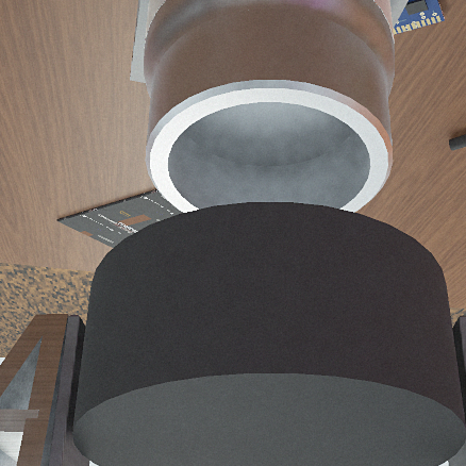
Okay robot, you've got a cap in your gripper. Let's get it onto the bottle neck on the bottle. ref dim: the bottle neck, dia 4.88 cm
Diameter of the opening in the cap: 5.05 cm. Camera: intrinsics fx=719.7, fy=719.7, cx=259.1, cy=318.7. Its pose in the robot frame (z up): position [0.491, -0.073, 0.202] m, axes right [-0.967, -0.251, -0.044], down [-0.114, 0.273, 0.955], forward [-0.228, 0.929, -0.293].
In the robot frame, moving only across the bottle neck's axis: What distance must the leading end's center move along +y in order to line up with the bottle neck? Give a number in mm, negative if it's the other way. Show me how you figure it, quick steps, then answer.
Move right ≈ 0.1 mm, along [-0.96, -0.26, -0.04]
Move farther from the camera ≈ 16.4 mm, along [-0.27, 0.95, 0.14]
y: 0.1 × -0.26 + 16.4 × 0.95 = 15.6 mm
Answer: 15.6
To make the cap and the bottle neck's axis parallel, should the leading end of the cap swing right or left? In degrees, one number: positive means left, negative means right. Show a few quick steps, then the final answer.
Leading end at (268, 305)
20 mm back along its center line: (268, 428)
If it were straight, that would be at (267, 430)
The difference has a component of 0.9 px right
At about 6.98 px/mm, that's 0.9 / 6.98 = 0.1 mm
Its tail end leans asin(0.1 / 20) = 0° that way
Answer: 0
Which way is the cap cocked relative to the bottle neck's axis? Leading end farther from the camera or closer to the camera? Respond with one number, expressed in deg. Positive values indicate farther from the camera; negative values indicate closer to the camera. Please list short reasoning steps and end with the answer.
Leading end at (268, 305)
20 mm back along its center line: (268, 428)
If it were straight, that would be at (267, 430)
The difference has a component of 1.8 px closer to the camera
At about 1.99 px/mm, that's 1.8 / 1.99 = 0.9 mm
Its tail end leans asin(0.9 / 20) = 3° that way, so its leading end points farther from the camera
Answer: 3
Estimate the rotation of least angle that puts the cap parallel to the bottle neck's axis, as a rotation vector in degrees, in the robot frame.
[-3, 0, 0]
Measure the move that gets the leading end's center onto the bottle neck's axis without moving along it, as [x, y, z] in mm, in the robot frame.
[-4.4, 15.6, 2.3]
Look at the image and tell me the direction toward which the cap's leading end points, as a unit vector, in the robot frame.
[-0.01, 0.19, -0.98]
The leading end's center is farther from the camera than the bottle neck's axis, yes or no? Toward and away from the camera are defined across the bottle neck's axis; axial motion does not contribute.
No
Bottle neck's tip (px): (268, 172)
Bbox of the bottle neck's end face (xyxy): [150, 88, 388, 234]
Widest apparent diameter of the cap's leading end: 353 px
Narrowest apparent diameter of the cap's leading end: 173 px
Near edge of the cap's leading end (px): (268, 200)
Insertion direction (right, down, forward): [0.01, -0.91, 0.42]
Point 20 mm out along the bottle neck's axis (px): (268, 259)
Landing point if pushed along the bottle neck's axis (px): (268, 116)
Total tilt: 3°
